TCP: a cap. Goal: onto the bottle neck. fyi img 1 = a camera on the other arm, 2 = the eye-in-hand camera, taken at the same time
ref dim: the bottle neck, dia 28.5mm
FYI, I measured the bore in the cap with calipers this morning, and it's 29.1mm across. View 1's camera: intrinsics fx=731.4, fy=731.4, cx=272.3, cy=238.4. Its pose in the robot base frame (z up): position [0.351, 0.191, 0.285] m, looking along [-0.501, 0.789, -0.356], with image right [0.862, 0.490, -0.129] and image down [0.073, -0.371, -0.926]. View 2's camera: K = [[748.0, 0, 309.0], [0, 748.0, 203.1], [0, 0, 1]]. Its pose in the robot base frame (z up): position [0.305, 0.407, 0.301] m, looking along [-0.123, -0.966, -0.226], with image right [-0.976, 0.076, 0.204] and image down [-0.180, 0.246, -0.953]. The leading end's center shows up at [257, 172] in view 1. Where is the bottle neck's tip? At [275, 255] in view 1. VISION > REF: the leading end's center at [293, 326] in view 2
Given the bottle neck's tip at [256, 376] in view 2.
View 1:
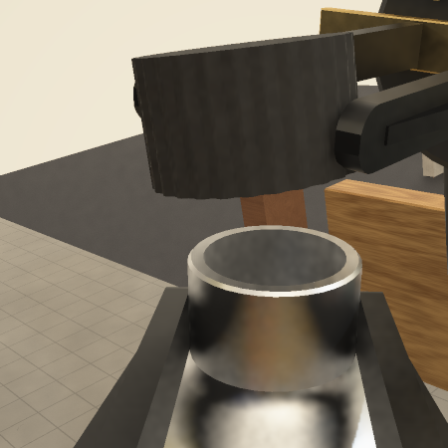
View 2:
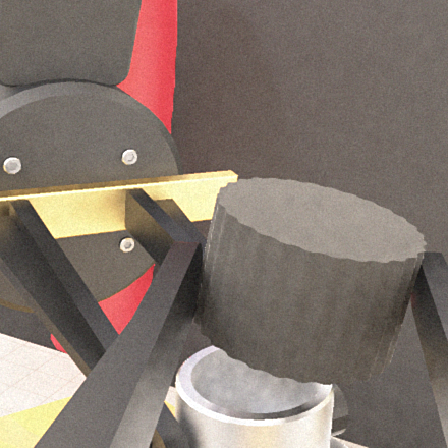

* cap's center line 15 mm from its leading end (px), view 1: [246, 80]
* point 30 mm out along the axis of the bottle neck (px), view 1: [279, 68]
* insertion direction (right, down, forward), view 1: [-0.02, 0.93, 0.37]
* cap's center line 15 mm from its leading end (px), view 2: [314, 246]
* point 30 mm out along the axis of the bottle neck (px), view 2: [265, 218]
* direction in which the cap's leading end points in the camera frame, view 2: [-0.23, 0.93, 0.30]
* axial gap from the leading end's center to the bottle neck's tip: 12.1 mm
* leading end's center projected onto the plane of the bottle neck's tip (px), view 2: [289, 388]
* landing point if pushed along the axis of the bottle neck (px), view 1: [256, 240]
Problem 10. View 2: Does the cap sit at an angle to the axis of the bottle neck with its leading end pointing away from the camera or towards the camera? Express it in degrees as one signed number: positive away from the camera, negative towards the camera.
0
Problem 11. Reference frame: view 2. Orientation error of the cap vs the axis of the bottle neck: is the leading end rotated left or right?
left
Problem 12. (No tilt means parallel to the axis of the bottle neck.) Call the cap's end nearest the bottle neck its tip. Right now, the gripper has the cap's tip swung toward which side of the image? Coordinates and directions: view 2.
Left
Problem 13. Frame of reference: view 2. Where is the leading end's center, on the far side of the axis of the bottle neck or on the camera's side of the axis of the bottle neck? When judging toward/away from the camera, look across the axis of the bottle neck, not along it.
camera's side
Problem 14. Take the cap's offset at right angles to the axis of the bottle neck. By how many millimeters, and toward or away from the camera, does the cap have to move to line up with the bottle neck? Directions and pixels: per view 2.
3.5 mm away from the camera.
